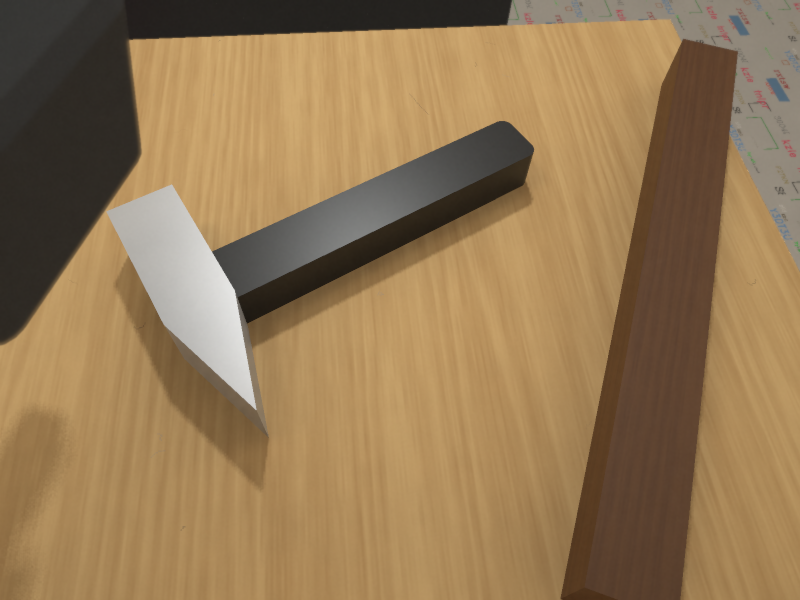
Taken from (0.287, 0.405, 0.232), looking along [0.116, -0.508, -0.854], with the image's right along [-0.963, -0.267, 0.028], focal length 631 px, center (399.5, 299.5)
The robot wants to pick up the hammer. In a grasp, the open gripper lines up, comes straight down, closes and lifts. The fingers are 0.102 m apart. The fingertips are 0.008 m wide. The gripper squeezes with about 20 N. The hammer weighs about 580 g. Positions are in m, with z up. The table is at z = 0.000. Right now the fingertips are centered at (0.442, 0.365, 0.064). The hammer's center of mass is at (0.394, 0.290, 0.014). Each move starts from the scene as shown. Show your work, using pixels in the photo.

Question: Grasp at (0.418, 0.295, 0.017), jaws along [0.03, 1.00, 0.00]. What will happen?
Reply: Open fingertips: (75, 387) and (203, 185)
Their height above the table: 0.017 m
Way in: clear.
The fingers overlap it by 0.012 m from their tips.
Width at the pads: 0.036 m
Once gripped, the pads press on it about 20° from head-on.
Weight: about 580 g
Center of mass: (208, 285), 0.027 m horizontally from the middle of where it's gripped
That's more twist than the pads can resist.
Answer: It swings in the fingers, since they grip too far from its center of mass.

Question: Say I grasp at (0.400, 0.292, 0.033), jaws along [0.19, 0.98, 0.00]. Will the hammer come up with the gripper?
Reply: Open fingertips: (89, 364) and (253, 168)
Their height above the table: 0.033 m
Way in: clear.
Between the pads: nothing. They close 0.005 m short of it.
Answer: No.
